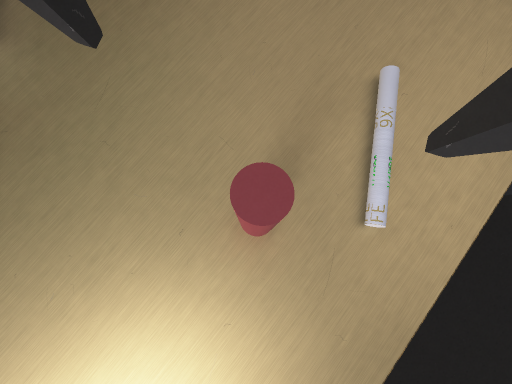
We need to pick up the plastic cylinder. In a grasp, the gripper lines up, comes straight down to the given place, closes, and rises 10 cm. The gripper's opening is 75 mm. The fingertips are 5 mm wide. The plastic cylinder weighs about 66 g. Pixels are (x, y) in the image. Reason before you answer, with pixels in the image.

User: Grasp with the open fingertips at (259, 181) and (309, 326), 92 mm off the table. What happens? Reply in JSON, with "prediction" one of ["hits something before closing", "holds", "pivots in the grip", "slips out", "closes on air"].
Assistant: Way in: a finger hits the plastic cylinder at (256, 172).
Answer: {"prediction": "hits something before closing"}
